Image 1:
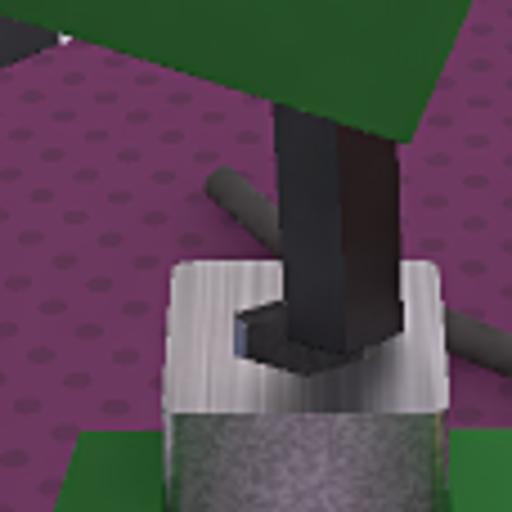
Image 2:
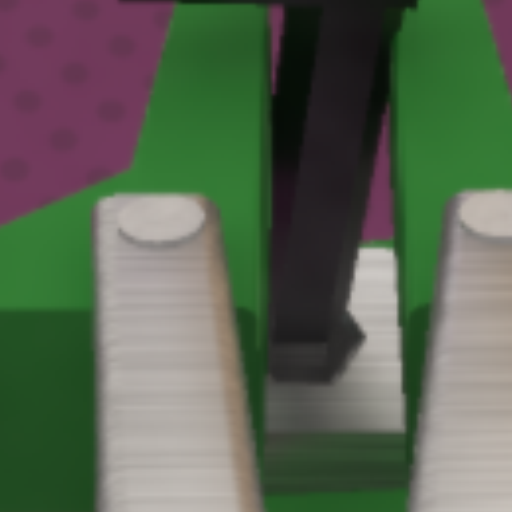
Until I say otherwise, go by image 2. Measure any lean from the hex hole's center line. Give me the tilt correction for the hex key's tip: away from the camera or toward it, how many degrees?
Toward the camera, 2°
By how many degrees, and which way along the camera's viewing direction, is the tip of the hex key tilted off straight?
2° away from the camera
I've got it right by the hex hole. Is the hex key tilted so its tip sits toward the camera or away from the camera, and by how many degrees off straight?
Tip away from the camera, 2°
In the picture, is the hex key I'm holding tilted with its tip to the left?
Yes
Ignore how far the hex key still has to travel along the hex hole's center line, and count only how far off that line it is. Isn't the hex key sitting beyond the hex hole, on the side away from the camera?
Yes
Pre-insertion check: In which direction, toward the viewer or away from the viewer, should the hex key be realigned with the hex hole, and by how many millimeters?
Toward the viewer, 2.1 mm
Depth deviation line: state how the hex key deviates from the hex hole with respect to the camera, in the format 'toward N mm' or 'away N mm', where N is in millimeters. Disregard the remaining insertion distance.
away 2.1 mm
